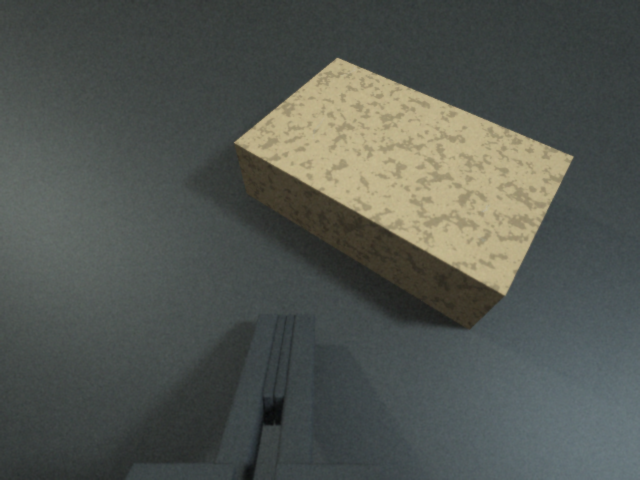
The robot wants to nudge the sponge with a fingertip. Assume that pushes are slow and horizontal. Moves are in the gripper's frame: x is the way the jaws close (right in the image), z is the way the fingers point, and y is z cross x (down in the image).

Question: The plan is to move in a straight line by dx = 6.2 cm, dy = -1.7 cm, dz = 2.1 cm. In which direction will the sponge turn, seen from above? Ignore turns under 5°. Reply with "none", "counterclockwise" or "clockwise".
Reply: counterclockwise

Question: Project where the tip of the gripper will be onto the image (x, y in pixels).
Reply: (463, 255)

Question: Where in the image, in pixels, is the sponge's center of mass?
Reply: (395, 176)

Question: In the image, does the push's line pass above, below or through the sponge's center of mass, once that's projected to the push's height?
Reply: Below it
